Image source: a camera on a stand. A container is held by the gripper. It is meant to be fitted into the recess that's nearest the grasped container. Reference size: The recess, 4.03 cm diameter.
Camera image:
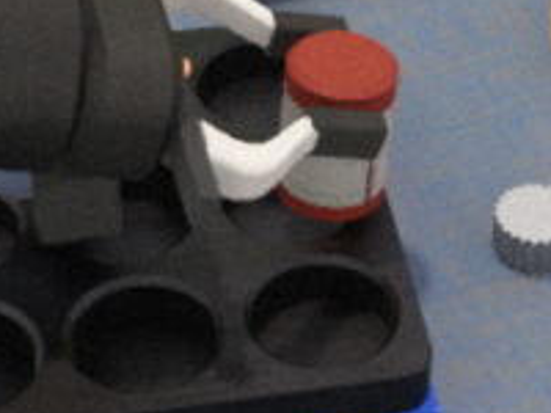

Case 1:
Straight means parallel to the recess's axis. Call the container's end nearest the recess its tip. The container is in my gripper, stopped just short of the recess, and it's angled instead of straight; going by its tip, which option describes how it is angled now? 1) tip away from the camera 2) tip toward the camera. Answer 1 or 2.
2

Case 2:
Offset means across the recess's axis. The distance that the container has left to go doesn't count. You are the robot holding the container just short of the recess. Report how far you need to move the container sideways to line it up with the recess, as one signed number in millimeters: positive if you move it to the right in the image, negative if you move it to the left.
-10.9 mm

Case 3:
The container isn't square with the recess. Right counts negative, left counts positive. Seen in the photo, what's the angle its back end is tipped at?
-4°

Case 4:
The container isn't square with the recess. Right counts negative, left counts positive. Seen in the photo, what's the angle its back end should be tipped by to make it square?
4°

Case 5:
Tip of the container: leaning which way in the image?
Left

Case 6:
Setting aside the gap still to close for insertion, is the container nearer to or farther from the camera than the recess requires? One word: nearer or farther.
nearer

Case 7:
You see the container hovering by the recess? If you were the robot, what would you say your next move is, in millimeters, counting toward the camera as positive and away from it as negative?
-2.4 mm
